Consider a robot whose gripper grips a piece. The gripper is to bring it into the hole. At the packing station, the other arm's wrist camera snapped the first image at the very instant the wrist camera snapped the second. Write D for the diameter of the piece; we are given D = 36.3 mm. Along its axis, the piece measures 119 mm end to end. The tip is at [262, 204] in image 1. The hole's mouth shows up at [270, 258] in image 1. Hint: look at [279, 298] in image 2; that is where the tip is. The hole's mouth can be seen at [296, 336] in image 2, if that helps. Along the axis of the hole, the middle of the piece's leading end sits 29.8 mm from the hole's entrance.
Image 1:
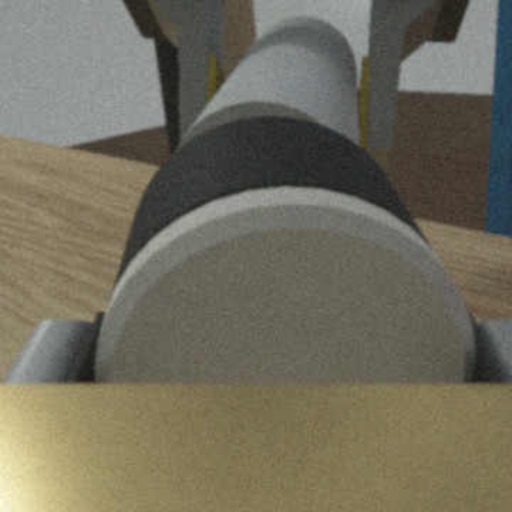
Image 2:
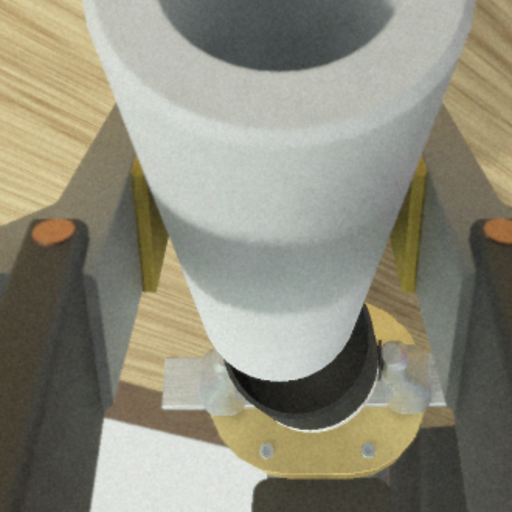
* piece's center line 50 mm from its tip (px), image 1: [284, 132]
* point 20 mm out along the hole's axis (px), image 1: [263, 210]
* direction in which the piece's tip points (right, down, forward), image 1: [-0.08, 0.55, -0.83]
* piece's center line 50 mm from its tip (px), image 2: [279, 224]
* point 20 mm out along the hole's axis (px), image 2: [285, 319]
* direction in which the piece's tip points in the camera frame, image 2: [0.00, 0.48, 0.88]
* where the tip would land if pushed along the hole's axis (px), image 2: [296, 327]
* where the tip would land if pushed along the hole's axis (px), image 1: [271, 274]

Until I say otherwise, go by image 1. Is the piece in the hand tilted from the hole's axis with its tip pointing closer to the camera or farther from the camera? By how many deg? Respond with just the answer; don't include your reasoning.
closer, 1°

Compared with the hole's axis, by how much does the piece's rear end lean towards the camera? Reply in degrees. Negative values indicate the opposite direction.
-1

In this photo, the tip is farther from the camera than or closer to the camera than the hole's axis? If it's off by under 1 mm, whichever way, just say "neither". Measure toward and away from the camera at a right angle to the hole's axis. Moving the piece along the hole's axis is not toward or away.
farther

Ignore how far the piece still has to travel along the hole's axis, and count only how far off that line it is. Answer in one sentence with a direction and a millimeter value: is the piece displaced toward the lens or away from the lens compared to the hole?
It is displaced 2 mm away from the lens.

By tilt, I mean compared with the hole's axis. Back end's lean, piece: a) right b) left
a
